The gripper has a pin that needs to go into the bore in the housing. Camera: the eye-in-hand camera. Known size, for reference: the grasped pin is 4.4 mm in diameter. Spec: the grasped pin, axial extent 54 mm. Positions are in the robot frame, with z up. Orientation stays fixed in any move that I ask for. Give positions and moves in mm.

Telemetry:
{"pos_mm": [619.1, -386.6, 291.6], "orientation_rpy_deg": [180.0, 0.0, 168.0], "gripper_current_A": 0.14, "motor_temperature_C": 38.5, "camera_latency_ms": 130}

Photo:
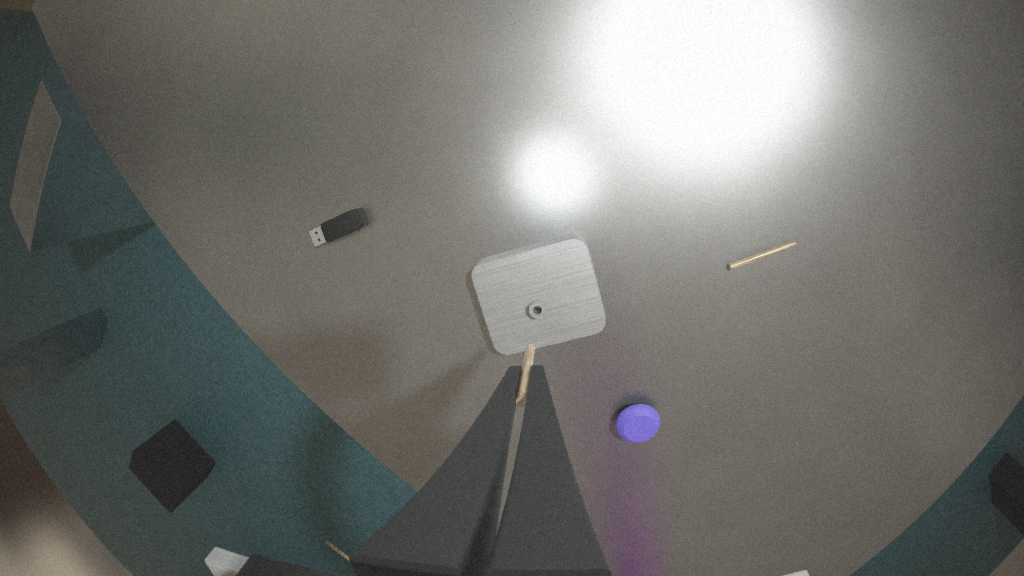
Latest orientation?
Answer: [180.0, 0.0, 168.0]

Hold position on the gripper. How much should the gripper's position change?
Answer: [0.0, 0.0, 0.0]
